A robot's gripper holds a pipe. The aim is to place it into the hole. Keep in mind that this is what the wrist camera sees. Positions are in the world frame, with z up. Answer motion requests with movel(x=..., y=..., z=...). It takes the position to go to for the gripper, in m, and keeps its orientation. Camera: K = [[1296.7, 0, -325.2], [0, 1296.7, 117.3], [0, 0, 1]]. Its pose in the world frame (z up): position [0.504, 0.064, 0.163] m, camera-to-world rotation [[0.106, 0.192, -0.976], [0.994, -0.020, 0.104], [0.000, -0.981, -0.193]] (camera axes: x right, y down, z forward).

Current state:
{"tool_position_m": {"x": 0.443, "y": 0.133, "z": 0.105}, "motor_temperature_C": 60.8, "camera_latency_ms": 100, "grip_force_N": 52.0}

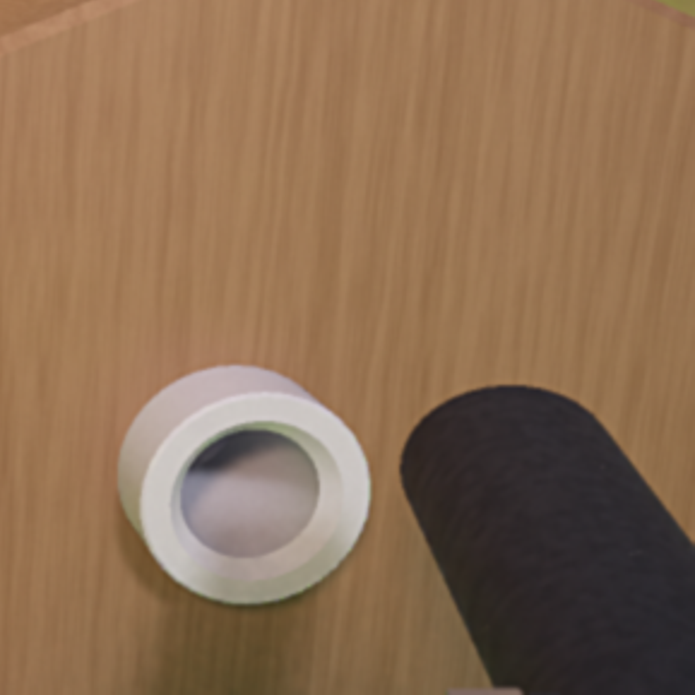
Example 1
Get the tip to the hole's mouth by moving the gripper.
movel(x=0.403, y=0.135, z=0.081)
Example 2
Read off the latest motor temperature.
60.8 C
